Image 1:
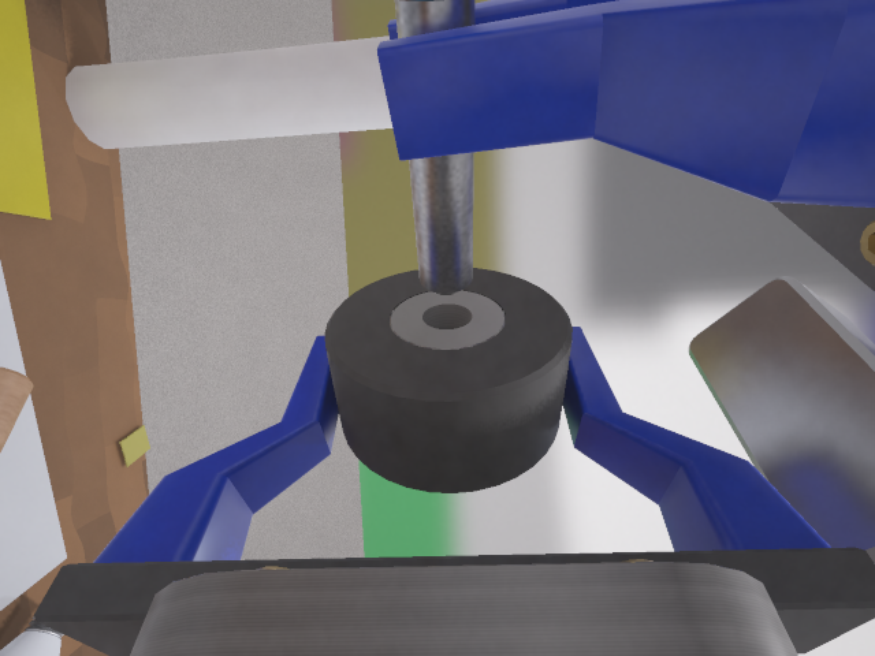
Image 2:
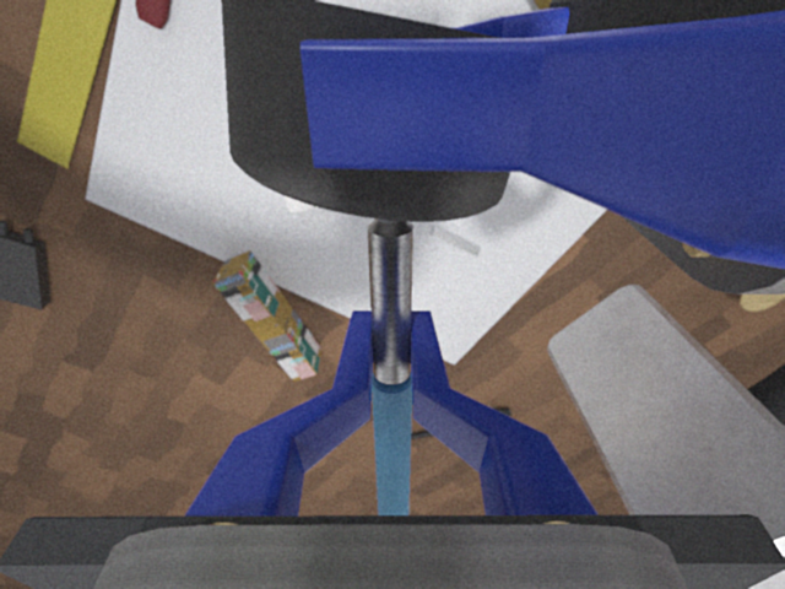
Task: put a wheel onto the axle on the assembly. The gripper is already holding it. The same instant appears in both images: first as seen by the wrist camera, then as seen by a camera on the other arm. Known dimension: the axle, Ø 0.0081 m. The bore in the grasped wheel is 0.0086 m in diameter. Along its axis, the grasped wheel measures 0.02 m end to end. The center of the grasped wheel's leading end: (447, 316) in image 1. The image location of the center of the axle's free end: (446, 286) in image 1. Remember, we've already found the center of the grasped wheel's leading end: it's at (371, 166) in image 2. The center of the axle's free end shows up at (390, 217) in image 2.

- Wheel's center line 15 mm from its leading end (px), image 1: (449, 383)
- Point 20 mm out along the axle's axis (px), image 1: (449, 372)
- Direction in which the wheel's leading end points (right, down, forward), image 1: [-0.04, -0.84, -0.54]
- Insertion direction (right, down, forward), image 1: [-0.05, -0.74, -0.67]
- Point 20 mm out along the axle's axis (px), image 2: (388, 87)
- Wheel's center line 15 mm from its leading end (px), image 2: (386, 59)
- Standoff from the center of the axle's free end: 8.6 mm
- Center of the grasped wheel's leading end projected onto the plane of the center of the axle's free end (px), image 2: (373, 217)
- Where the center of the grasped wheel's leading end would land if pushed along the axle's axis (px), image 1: (445, 275)

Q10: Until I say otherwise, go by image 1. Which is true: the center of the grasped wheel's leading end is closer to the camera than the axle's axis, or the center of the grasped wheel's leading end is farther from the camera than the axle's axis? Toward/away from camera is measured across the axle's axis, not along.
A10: Farther

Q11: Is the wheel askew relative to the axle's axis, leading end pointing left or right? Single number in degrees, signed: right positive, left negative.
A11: 1

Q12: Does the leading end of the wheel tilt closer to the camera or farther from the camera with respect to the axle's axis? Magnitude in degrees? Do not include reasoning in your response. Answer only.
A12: Farther, 10°
